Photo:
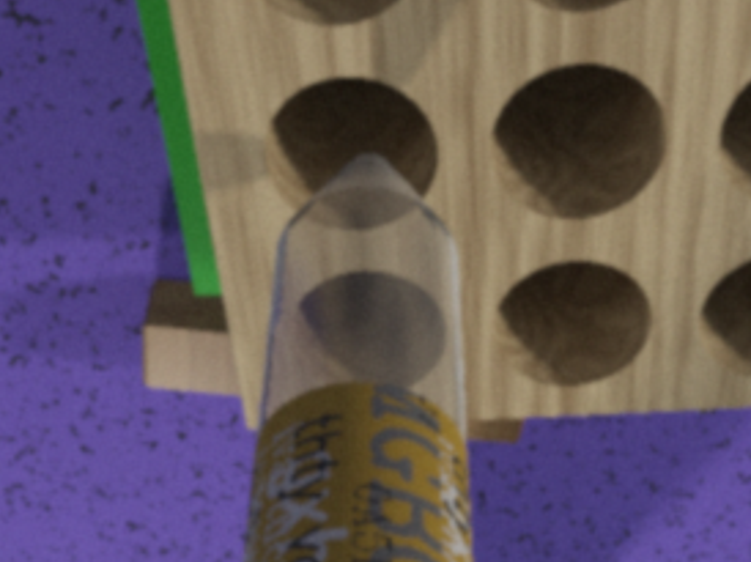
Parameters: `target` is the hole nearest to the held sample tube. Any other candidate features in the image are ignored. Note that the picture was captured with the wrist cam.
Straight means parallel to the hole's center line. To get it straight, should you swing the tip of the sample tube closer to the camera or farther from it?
farther

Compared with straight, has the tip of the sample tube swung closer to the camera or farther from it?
closer

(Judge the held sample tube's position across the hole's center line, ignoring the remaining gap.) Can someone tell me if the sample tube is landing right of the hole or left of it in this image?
It's landing right of it.

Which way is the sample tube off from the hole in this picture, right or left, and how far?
Right, 3 mm

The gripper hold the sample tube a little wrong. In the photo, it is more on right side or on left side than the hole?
Right side

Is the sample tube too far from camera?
No

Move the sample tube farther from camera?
Yes

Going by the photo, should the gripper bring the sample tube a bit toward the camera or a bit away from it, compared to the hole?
A bit away from the camera, 2 mm.
